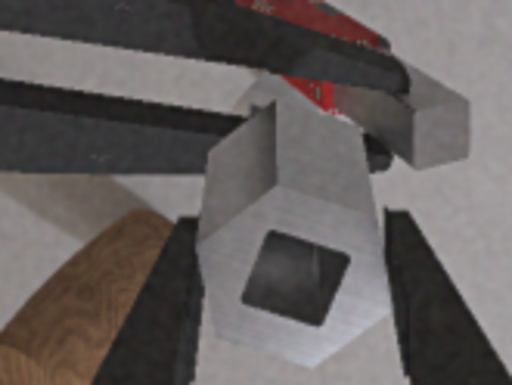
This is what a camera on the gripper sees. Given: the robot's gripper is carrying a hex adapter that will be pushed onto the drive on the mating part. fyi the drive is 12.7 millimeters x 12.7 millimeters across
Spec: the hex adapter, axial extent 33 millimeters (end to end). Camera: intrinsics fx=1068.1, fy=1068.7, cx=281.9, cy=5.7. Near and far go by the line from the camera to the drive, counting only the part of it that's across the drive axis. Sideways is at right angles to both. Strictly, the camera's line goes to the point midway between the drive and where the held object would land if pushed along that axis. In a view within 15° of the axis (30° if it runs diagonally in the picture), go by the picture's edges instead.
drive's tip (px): (442, 135)
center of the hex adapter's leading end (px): (291, 177)
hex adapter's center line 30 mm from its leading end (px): (294, 268)
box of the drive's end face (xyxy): [413, 98, 470, 171]
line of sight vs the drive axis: 40°
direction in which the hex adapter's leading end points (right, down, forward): [-0.01, -0.30, 0.96]
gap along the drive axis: 6 mm
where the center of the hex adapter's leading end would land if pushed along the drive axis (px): (278, 164)
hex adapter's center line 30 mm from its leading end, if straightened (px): (375, 258)
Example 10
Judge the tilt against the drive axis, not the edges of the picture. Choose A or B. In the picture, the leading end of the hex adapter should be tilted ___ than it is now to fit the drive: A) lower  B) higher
A
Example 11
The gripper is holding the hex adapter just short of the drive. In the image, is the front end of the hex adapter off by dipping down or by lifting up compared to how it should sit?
up
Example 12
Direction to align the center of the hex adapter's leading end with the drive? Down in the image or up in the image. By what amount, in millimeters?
up, 23 mm
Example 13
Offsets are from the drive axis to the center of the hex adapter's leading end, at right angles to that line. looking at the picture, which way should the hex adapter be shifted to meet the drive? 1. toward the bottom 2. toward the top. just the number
2
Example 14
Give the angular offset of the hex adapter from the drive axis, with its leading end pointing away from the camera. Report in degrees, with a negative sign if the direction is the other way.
+18
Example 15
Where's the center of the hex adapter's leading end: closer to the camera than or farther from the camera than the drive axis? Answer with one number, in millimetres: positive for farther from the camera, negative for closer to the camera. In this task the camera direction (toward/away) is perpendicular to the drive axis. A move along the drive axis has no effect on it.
-26
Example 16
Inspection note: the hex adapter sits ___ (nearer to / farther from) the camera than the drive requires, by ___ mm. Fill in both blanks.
Nearer to, 26 mm
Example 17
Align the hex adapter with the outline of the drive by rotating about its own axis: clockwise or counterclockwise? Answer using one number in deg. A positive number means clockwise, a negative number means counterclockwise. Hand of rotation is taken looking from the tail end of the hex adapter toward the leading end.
-22
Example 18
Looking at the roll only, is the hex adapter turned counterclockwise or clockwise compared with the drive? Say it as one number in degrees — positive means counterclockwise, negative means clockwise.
-22
